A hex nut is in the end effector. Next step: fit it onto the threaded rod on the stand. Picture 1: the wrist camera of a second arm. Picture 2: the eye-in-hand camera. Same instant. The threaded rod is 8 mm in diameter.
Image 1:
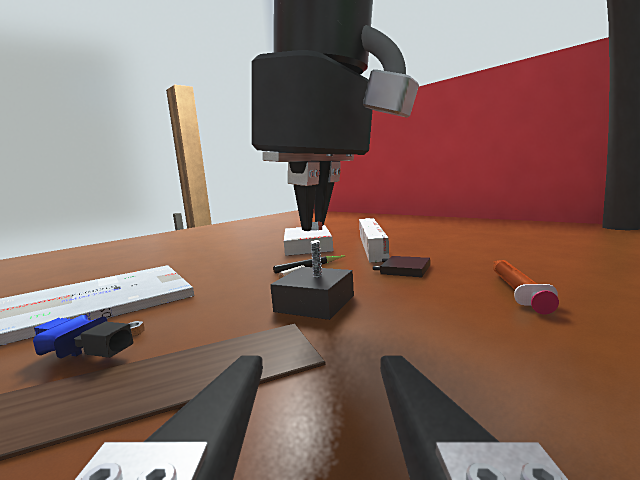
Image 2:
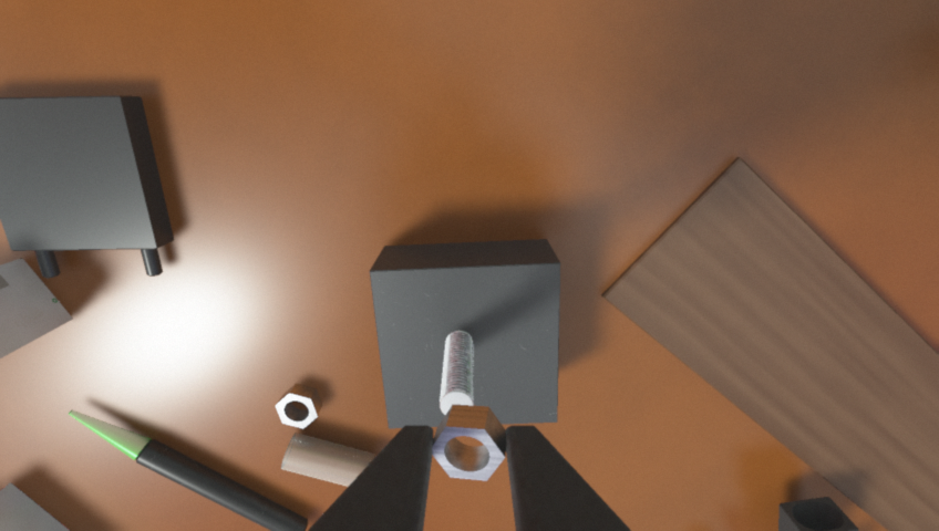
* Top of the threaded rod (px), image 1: (315, 241)
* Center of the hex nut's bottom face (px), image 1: (313, 230)
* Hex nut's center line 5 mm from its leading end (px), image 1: (313, 224)
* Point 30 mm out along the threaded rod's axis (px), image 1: (312, 205)
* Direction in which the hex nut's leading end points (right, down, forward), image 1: [0.05, 1.00, 0.02]
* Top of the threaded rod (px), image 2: (456, 405)
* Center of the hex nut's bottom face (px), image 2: (472, 429)
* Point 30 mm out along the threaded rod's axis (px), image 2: (452, 514)
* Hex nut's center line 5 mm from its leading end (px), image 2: (468, 447)
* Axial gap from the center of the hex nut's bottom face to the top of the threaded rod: 10.1 mm
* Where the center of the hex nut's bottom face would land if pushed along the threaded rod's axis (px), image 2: (472, 400)
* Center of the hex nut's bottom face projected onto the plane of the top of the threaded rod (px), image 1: (314, 242)
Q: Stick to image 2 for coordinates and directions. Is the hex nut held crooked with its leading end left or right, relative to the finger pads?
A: Right
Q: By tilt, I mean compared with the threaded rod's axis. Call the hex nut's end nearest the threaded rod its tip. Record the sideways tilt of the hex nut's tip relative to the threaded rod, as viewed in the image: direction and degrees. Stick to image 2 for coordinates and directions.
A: Right, 9°
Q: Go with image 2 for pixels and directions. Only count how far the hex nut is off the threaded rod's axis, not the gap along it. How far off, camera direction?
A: 1.5 mm too close to the camera.
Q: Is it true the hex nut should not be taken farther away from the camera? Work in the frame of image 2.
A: No
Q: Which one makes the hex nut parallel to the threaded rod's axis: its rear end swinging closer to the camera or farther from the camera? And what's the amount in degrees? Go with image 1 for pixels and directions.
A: 10° closer
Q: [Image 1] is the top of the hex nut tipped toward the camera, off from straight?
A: no
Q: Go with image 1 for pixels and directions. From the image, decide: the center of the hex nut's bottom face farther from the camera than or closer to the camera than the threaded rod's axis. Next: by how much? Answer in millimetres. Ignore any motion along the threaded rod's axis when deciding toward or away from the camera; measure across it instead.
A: 3.8 mm closer
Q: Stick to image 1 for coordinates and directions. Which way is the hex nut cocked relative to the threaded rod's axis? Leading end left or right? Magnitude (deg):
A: 1° left
